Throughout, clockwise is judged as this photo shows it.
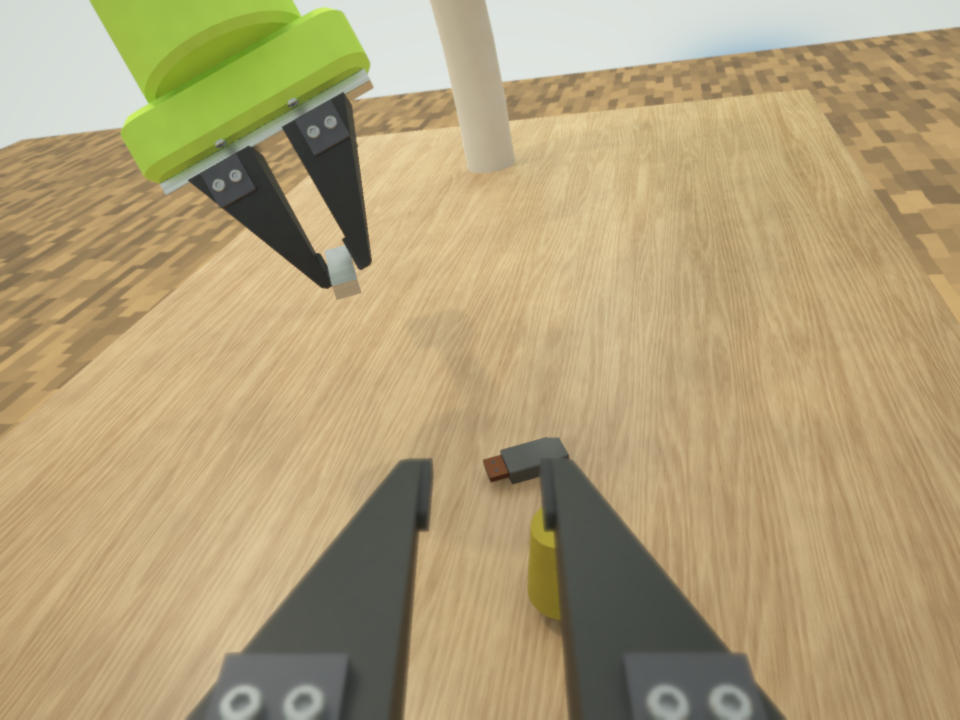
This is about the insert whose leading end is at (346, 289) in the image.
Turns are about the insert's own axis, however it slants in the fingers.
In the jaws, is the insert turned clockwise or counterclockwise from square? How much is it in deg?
Clockwise, 15 degrees

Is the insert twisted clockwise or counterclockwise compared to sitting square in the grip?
Clockwise
